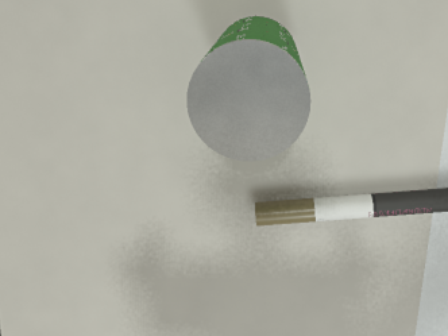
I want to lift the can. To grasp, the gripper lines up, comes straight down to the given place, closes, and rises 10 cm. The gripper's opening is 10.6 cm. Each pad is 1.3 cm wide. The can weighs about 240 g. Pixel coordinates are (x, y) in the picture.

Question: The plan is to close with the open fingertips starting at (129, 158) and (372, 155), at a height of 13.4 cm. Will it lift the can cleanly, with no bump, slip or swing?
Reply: No.
